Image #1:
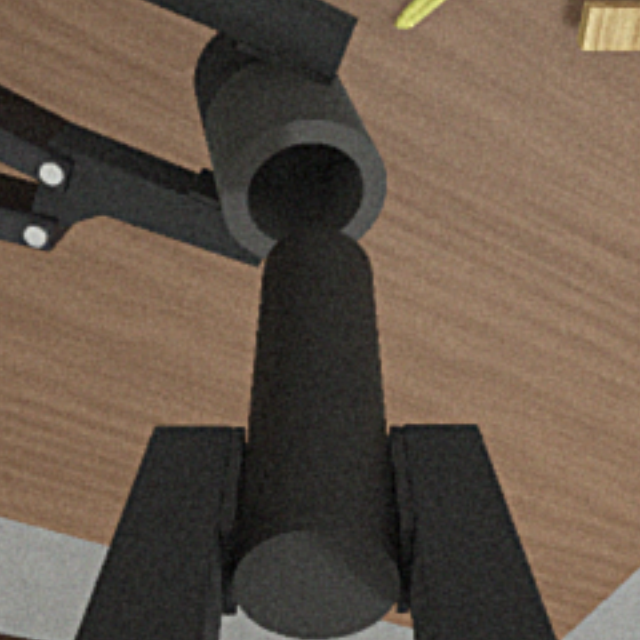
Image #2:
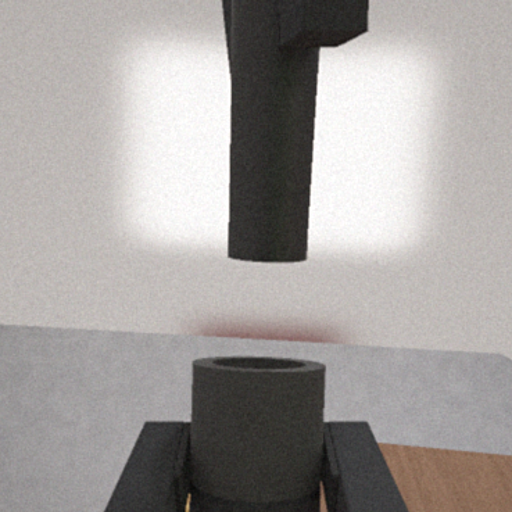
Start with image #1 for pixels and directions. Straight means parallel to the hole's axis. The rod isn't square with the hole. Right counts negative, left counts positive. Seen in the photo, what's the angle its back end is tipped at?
10°
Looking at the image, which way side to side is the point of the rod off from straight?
Right
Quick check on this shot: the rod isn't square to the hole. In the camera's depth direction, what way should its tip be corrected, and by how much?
Toward the camera, 8°
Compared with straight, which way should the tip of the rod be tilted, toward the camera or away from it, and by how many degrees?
Toward the camera, 8°
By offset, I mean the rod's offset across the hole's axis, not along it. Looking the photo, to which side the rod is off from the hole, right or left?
Left
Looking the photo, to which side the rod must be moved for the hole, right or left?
Right
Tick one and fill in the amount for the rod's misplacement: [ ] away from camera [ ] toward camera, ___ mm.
Toward camera, 0.8 mm
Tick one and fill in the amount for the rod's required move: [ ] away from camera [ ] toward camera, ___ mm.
Away from camera, 0.8 mm
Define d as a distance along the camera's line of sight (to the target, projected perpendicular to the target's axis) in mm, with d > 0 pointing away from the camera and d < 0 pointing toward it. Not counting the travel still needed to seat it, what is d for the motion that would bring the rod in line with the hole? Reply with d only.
0.8
